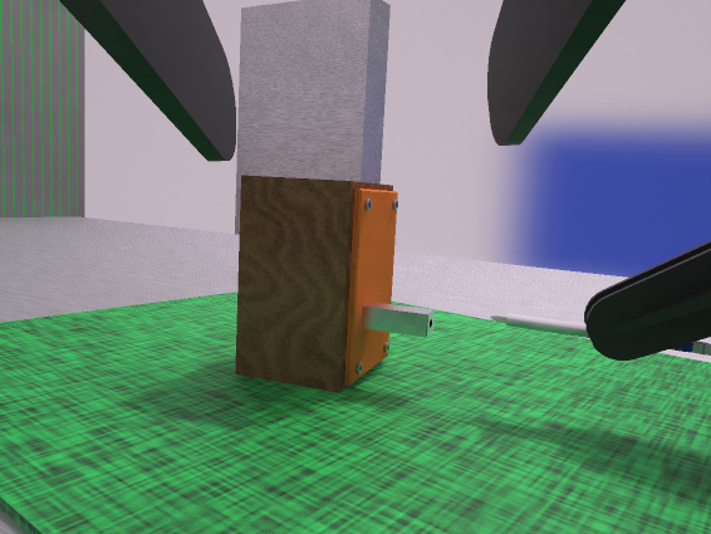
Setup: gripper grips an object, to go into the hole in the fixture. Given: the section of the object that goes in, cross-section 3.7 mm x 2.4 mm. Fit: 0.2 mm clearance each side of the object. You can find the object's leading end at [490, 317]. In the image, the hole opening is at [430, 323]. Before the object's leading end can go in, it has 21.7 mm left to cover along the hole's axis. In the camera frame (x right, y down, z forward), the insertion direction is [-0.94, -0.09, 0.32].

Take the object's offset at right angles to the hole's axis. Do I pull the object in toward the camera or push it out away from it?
Push it out away from the camera, 3.4 mm.

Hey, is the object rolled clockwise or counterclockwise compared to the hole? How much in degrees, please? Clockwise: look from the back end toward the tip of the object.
Hard to tell from this view: probably between 46 degrees clockwise and 9 degrees counterclockwise. I'd look again from closer, or from another side.

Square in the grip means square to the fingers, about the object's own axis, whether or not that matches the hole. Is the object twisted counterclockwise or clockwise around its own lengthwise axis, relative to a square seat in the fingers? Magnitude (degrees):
Can't tell exactly from this view: somewhere between 50 degrees clockwise and 5 degrees counterclockwise. I'd look again from closer, or from another side.

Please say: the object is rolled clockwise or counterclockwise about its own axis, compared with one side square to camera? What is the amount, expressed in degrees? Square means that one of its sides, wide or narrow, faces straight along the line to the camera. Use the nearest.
Can't tell exactly from this view: somewhere between 16 degrees clockwise and 39 degrees counterclockwise. I'd look again from closer, or from another side.
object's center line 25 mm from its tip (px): [566, 328]
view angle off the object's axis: 85 degrees
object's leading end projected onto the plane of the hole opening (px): [430, 309]
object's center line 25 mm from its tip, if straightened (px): [566, 326]
